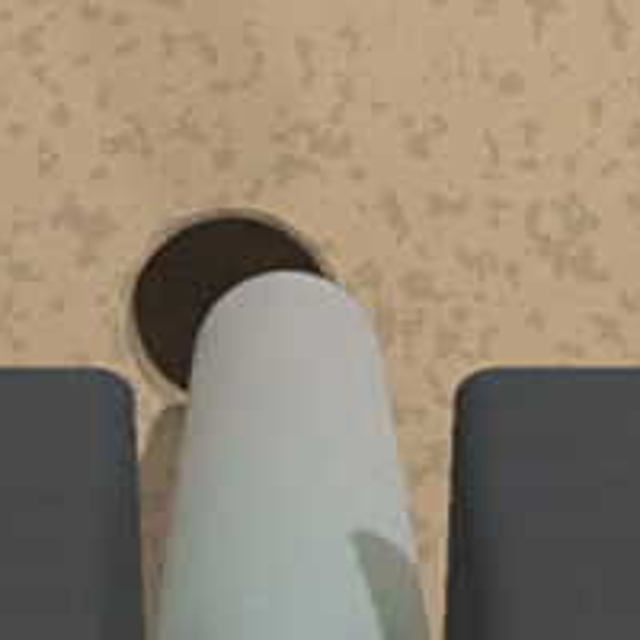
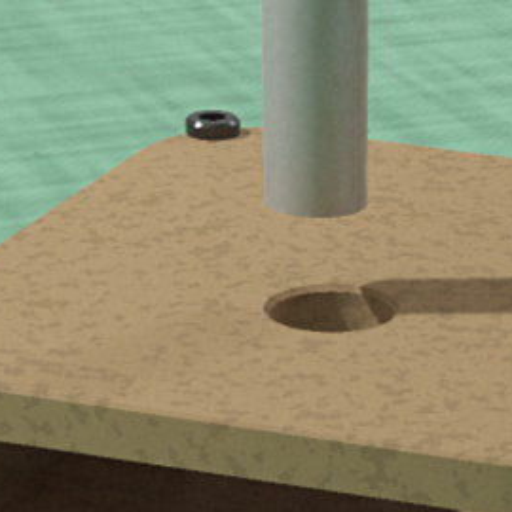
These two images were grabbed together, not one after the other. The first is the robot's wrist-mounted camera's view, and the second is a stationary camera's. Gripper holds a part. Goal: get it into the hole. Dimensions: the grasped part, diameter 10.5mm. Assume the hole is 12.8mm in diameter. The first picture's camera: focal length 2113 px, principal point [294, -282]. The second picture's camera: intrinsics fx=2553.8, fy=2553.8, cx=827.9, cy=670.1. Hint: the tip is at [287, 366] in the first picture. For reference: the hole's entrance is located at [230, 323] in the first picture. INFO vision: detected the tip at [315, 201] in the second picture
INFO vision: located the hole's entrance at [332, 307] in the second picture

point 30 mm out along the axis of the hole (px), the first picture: [211, 471]
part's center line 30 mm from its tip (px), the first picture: [290, 568]
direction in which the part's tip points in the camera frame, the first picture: [-0.01, 0.02, 1.00]
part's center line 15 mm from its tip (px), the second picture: [315, 57]
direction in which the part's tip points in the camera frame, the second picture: [-0.09, 0.88, 0.46]
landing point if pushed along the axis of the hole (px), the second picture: [318, 296]
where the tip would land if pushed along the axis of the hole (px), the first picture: [287, 324]
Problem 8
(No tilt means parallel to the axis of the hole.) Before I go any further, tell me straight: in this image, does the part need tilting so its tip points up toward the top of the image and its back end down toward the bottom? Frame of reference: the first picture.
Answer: No
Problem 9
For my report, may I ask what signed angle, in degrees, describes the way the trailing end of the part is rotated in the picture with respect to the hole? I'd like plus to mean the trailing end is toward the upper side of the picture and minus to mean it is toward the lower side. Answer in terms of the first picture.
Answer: -1.8°
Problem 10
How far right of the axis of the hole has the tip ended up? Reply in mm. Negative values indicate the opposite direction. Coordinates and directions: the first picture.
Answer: 3.5
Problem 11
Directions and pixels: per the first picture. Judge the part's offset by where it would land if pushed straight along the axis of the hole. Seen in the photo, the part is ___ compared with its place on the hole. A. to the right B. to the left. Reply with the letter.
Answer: A
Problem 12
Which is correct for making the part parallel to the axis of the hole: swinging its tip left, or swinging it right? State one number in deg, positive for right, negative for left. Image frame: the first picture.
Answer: 0.4
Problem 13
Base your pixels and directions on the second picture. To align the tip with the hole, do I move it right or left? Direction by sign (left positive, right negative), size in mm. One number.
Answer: -1.3
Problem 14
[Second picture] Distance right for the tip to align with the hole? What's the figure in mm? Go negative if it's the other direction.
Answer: 1.3
